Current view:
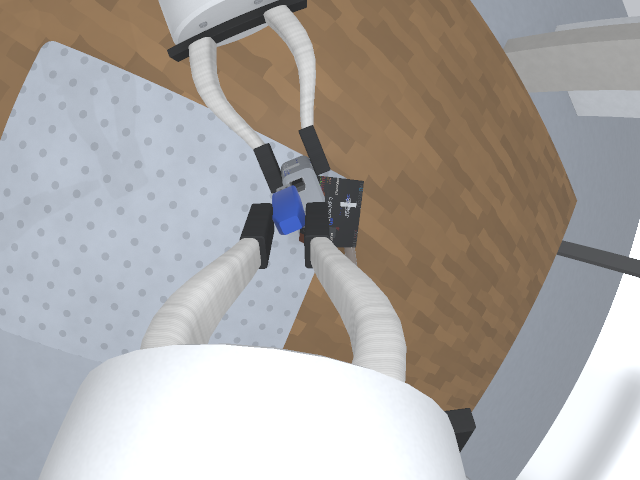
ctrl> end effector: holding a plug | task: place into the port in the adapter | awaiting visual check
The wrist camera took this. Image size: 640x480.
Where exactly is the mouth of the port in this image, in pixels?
[298, 185]
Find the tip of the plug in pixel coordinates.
[285, 191]
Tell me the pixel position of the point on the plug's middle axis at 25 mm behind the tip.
[287, 205]
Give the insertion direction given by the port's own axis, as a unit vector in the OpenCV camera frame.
[-0.14, -0.48, 0.87]
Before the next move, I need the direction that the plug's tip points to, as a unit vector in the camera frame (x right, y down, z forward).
[-0.13, -0.39, 0.91]
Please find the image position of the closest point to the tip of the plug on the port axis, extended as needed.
[298, 188]
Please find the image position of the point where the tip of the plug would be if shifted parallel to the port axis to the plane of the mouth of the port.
[285, 189]
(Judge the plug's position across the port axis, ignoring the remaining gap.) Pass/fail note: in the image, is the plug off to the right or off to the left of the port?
Off to the left
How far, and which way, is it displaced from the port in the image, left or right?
7.5 mm left
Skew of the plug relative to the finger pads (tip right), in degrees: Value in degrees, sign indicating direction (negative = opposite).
-7
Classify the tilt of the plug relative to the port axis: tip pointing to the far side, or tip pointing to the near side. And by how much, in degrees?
far side, 5°
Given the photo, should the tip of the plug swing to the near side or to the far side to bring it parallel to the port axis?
near side
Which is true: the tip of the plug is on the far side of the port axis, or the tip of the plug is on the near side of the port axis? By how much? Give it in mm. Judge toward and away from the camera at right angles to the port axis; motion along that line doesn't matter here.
far side, 0.5 mm
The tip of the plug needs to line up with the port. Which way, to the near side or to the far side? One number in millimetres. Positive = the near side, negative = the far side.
0.5
